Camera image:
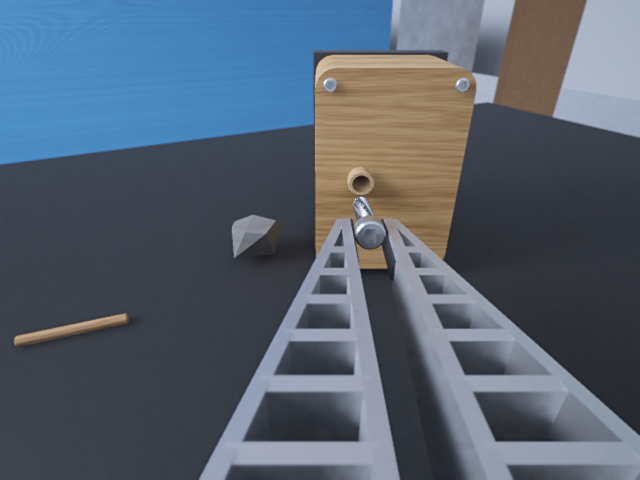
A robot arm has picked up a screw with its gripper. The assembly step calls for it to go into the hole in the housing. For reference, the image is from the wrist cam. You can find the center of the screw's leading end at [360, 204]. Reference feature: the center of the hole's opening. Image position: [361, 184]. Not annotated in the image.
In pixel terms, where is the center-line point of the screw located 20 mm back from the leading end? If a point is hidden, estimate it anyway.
[366, 222]
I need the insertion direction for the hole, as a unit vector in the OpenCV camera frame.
[0.00, -0.51, 0.86]
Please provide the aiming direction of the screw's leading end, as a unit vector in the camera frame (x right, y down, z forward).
[0.00, -0.38, 0.92]
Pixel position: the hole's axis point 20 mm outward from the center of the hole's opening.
[366, 206]
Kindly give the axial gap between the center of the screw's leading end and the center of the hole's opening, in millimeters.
8.0
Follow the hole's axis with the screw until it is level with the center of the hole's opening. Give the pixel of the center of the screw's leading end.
[358, 195]
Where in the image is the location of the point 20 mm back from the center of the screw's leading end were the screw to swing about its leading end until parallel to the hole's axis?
[366, 230]
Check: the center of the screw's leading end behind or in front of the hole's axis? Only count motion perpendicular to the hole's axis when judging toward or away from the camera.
Behind
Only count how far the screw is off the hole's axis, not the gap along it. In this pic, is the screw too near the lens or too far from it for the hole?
Too far
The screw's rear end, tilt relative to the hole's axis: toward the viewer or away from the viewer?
Toward
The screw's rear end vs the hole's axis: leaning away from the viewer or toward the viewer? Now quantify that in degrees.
8° toward
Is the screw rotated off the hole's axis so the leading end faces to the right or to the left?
Left
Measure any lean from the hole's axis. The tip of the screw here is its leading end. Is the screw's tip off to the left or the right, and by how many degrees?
The left, 2°
